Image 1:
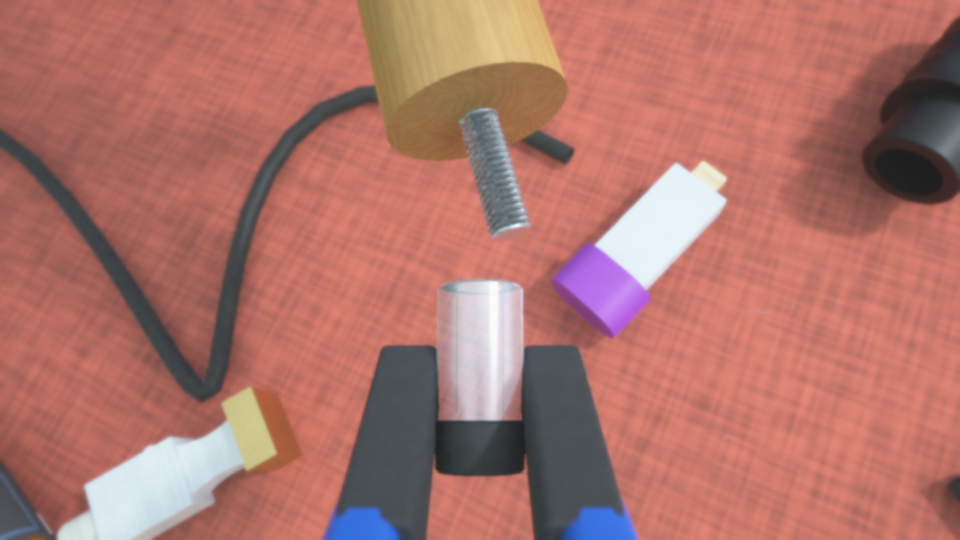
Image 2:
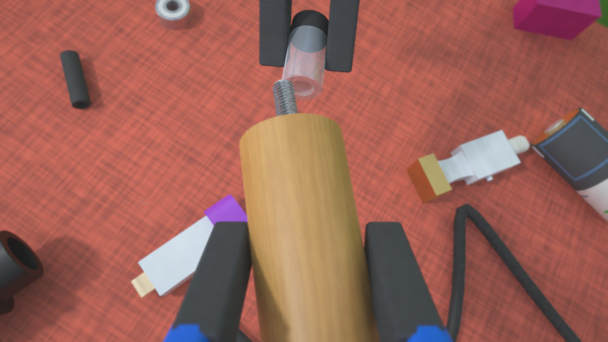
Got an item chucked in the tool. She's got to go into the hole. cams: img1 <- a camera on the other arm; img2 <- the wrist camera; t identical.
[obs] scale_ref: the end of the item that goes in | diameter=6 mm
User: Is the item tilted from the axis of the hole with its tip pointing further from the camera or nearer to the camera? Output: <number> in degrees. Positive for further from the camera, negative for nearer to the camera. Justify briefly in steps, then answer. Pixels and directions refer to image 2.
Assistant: If it were straight, the item would be seen about 54° from end-on
It's seen about 53° from end-on
Its tail end leans 54 - 53 = 1° nearer to the camera, so its tip points further from the camera
Final answer: 1
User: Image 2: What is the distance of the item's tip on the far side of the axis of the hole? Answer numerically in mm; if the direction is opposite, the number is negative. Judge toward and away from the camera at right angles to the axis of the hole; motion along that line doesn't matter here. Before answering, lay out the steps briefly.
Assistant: Image 2: tip at (283, 85), hole at (301, 88)
Image 1: tip at (511, 234), hole at (479, 287)
Let g be the gap along the axis, d the offset away from image 2's camera, and s the offset to the right in image 2
s ≈ -5.4 mm
In image 2 it looks 0.0 mm out along the axis: 0.81 g + 0.59 d + 0.02 s = 0.0
In image 1 it looks 7.3 mm out along the axis: 0.98 g - 0.2 d - 0.03 s = 7.3
Solving: g = 5.7 mm, d = -7.7 mm
Final answer: -7.7
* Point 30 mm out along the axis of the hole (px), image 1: (479, 102)
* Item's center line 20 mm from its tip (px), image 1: (474, 105)
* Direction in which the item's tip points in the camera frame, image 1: [0.25, 0.94, -0.22]
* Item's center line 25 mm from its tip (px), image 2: (294, 166)
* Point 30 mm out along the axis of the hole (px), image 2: (288, 178)
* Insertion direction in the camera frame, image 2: [0.12, -0.90, 0.41]
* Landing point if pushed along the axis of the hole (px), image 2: (285, 69)
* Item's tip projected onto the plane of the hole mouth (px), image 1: (511, 275)
